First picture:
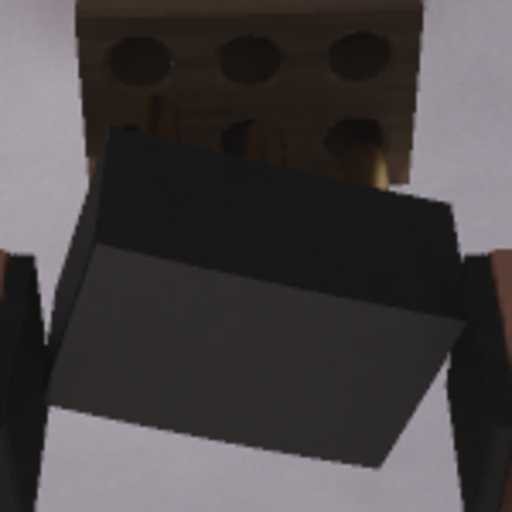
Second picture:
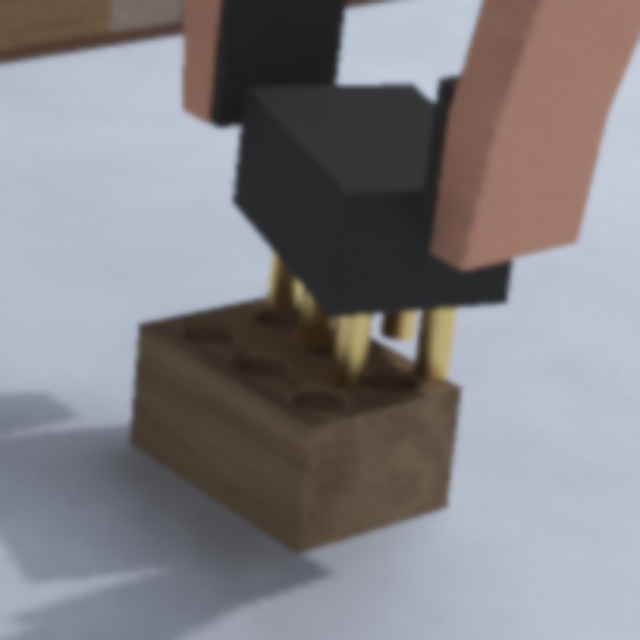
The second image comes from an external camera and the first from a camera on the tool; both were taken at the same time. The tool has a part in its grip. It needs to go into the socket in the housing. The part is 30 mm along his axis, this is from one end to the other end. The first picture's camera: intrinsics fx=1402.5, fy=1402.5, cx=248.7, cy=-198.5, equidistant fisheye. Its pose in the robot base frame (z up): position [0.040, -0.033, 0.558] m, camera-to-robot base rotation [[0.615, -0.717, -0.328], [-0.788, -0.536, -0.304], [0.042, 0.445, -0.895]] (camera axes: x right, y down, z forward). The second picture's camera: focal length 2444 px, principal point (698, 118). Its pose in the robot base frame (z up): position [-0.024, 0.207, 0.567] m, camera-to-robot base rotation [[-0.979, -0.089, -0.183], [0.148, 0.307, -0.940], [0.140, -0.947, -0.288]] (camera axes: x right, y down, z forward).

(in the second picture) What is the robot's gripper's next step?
Swing the part's tail end 3° away from the camera, pivoting on its leading end. Roll it 17° counterclockwise, as seen from its tail end. Shift the part 7 mm left and 6 mm towards the camera. Then push it straight in.

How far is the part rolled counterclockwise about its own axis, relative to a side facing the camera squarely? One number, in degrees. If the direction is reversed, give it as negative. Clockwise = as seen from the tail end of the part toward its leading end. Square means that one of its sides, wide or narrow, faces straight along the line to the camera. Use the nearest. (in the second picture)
24

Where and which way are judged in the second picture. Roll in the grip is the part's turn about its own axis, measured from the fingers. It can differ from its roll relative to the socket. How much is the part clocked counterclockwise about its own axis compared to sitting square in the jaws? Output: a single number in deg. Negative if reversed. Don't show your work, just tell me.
-17
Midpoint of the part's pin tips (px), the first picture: (248, 174)
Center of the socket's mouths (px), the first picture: (249, 107)
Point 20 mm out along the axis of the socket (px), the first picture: (258, 231)
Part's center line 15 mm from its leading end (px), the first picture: (248, 265)
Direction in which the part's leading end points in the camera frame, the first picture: [0.00, -0.43, 0.90]
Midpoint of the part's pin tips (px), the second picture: (355, 337)
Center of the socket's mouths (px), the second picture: (299, 355)
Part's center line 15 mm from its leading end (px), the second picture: (368, 236)
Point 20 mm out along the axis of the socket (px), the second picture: (313, 215)
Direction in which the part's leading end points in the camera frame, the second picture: [-0.16, 0.93, 0.33]
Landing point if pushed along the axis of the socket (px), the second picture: (355, 342)
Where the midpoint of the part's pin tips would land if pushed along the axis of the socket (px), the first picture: (248, 170)

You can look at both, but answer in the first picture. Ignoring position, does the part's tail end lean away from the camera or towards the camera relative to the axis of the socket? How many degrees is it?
1° towards
